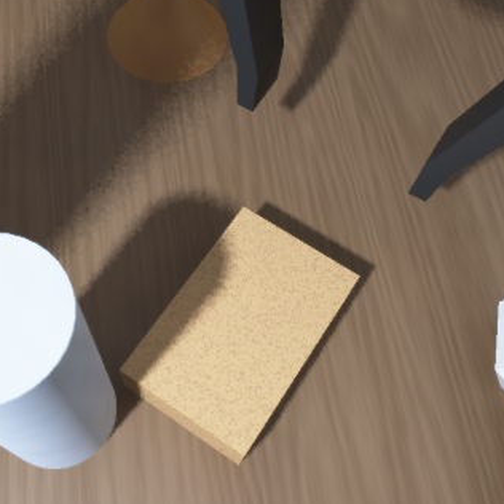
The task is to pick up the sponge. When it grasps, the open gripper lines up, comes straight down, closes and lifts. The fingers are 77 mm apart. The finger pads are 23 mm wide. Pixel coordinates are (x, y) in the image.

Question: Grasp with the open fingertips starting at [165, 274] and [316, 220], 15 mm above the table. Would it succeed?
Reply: No
